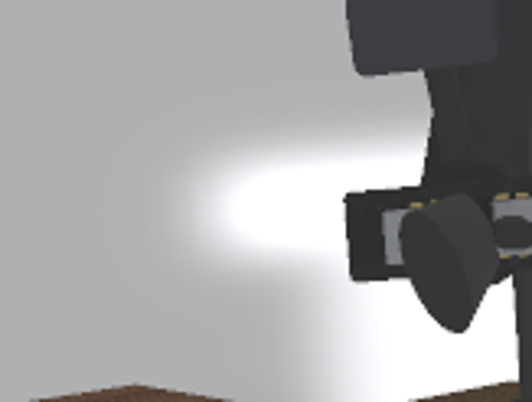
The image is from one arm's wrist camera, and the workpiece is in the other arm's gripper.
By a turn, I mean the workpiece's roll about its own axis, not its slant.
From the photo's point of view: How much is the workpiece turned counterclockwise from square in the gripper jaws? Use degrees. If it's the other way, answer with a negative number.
20
